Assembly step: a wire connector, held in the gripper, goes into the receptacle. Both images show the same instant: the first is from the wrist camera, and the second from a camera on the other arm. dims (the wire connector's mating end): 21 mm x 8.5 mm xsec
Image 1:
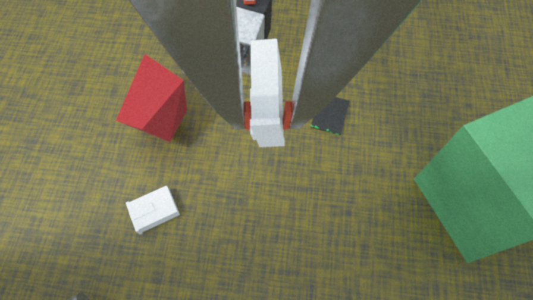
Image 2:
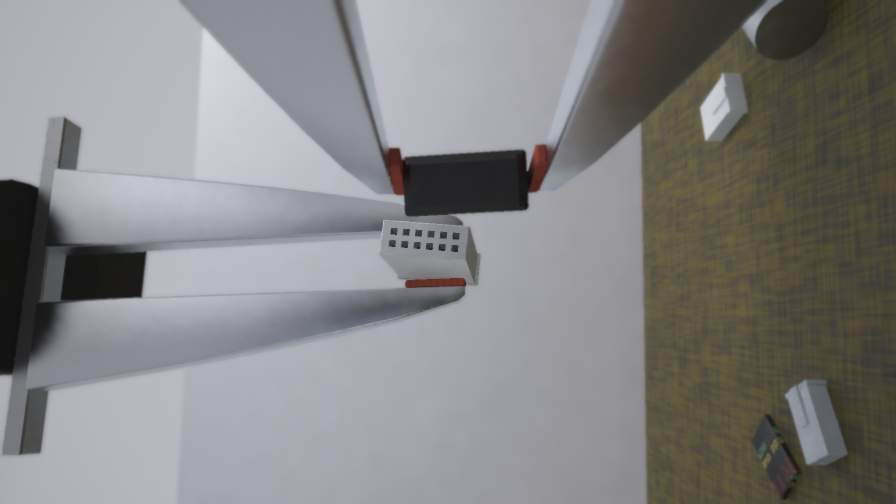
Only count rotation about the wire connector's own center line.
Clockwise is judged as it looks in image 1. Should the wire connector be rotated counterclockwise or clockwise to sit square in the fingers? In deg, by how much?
7.5° clockwise
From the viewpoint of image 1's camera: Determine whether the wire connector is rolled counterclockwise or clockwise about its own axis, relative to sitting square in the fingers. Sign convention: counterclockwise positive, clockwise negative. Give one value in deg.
7.5
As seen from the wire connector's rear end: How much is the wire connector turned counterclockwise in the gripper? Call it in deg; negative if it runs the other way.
7.5
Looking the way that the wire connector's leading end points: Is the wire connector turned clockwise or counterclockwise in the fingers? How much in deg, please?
7.5° counterclockwise
